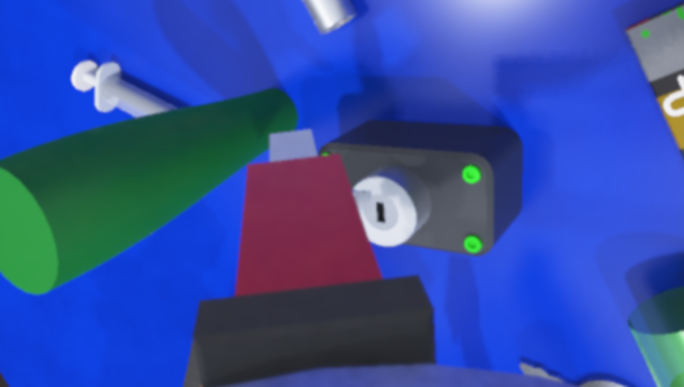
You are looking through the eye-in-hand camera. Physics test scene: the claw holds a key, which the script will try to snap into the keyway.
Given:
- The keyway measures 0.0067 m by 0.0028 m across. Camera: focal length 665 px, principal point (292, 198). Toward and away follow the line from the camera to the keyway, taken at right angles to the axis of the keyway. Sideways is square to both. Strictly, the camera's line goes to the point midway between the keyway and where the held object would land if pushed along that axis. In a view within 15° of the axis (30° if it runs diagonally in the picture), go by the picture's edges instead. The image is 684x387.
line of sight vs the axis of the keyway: 35.9°
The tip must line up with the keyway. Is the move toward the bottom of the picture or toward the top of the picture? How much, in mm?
7 mm down
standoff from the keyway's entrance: 6 mm
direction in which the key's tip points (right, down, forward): [0.57, -0.28, 0.77]
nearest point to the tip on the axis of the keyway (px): (371, 219)
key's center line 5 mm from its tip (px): (359, 198)
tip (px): (368, 193)
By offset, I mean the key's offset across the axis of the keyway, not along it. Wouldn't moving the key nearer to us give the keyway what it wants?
No
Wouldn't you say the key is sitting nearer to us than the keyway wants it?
Yes
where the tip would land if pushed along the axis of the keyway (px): (377, 186)
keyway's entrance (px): (380, 212)
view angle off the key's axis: 33.5°
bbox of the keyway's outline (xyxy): [375, 201, 385, 223]
